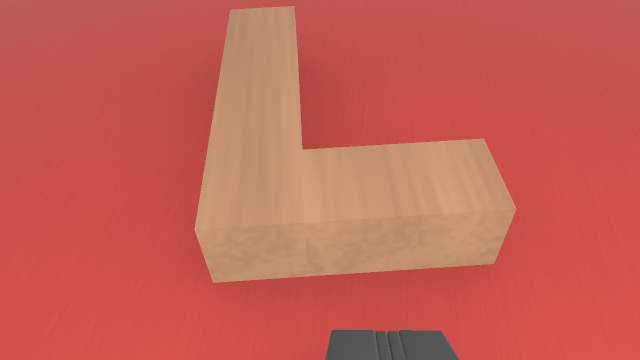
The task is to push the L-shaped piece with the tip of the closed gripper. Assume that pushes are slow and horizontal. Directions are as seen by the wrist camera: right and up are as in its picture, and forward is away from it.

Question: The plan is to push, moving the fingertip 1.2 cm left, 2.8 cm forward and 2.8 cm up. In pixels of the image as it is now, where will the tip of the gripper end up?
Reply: (327, 216)

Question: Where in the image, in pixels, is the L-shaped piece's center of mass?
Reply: (298, 140)

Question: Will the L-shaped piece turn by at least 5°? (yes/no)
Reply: no

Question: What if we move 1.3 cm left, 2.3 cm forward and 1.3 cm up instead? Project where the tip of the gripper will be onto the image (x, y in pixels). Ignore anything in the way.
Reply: (322, 274)
